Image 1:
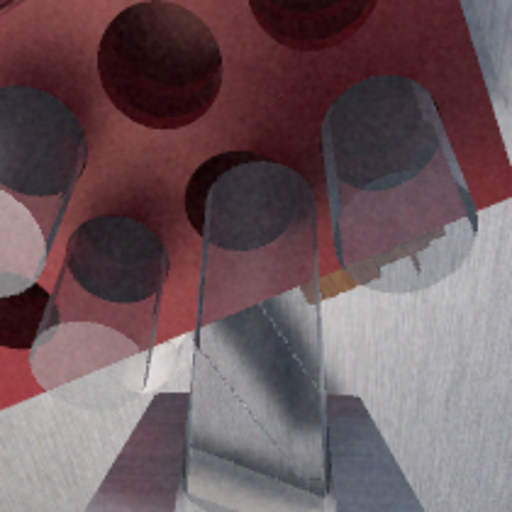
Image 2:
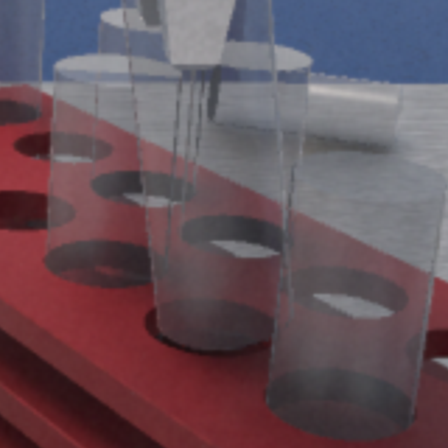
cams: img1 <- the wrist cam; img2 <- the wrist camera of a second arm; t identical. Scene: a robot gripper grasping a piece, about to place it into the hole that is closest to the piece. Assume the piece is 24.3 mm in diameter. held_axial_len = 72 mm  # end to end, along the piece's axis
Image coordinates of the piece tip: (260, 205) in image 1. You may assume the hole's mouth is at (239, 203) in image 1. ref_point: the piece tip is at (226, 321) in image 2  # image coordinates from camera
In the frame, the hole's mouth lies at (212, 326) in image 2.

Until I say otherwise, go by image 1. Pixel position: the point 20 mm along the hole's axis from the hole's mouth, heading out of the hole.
(236, 251)

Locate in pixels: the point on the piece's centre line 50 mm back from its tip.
(257, 382)

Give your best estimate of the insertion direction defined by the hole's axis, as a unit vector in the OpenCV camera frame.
[0.04, -0.69, 0.73]

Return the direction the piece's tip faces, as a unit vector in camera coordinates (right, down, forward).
[0.04, -0.80, 0.60]

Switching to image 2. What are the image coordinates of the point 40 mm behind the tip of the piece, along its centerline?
(206, 108)

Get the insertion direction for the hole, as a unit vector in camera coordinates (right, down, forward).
[-0.08, 0.93, 0.35]

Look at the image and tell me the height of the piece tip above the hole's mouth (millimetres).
3.1 mm

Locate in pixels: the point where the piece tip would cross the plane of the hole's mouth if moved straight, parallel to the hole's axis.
(224, 337)

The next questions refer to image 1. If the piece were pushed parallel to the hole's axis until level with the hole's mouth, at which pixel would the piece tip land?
(260, 198)

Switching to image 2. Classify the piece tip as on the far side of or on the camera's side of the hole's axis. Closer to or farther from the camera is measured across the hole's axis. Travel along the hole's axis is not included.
camera's side

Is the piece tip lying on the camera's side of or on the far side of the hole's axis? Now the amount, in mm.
camera's side, 4.3 mm

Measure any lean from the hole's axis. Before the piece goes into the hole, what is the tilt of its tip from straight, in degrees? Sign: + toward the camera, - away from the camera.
-2.3°

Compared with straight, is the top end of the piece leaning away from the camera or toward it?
Toward

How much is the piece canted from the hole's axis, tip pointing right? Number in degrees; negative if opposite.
+9.7

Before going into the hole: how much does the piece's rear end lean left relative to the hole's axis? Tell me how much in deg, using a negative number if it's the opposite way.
+9.7

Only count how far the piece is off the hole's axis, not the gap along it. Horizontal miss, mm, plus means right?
2.4 mm
